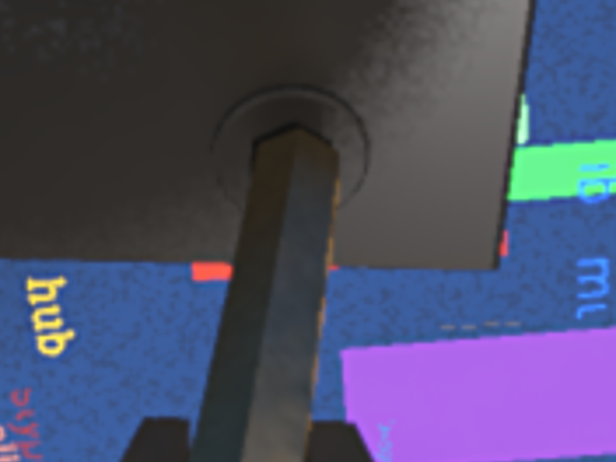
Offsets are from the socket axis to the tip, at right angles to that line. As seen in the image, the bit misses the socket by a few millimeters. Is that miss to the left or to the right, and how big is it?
To the right, 1 mm

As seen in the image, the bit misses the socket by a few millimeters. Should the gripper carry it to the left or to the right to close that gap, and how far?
To the left, 1 mm

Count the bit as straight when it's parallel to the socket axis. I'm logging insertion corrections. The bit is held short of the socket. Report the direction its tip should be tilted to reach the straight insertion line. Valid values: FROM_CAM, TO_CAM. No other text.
FROM_CAM

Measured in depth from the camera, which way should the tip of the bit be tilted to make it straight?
Away from the camera

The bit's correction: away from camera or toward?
Away from the camera.

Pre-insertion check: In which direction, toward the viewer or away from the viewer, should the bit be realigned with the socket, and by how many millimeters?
Away from the viewer, 2 mm

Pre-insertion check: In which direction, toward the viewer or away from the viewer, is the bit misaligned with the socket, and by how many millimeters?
Toward the viewer, 2 mm

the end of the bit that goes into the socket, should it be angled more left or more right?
left

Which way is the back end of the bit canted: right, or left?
It's canted left.
